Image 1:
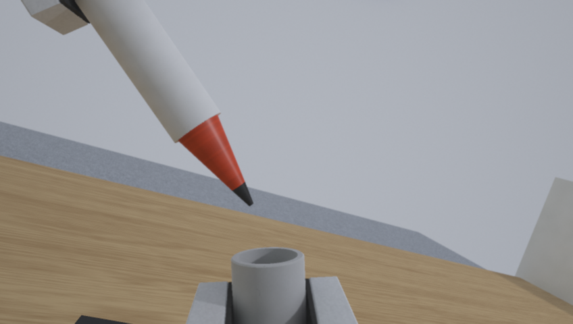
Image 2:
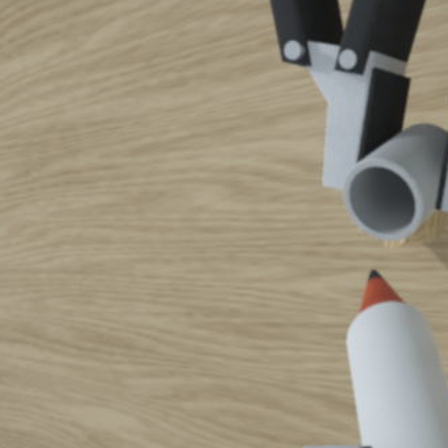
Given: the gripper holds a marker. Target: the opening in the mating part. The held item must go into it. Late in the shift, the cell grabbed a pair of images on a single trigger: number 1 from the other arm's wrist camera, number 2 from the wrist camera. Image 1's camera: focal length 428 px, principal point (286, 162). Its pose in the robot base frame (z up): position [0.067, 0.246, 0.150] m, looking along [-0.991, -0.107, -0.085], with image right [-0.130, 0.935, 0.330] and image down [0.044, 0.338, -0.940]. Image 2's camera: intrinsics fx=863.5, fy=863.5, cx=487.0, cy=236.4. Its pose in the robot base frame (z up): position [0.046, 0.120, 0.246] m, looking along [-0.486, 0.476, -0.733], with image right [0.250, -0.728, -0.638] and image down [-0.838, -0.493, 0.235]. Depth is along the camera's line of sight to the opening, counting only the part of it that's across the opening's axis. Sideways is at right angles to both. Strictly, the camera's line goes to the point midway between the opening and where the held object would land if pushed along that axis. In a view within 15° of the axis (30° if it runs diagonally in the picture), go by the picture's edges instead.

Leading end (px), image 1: (251, 204)
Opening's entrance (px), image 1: (267, 255)
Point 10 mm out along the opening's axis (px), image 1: (266, 220)
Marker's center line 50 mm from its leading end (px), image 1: (155, 66)
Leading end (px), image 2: (373, 272)
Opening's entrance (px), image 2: (381, 201)
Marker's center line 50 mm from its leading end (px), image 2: (404, 404)
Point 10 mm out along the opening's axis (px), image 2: (362, 217)
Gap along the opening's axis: 12.9 mm
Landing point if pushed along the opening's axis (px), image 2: (397, 248)
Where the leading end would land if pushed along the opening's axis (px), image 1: (253, 246)
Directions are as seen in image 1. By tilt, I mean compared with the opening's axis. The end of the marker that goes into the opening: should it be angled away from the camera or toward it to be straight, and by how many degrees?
Toward the camera, 2°
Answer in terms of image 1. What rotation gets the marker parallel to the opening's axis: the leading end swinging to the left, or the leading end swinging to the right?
Left
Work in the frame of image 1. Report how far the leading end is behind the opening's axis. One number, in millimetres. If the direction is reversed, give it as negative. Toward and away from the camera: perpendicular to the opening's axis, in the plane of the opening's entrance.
11.5
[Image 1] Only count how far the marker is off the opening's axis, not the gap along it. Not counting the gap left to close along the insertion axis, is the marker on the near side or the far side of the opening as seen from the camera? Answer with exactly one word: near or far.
far
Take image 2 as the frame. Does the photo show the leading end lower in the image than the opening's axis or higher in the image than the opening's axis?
Lower
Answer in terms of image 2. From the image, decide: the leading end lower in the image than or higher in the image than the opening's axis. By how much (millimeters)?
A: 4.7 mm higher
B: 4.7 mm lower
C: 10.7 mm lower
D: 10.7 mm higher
C
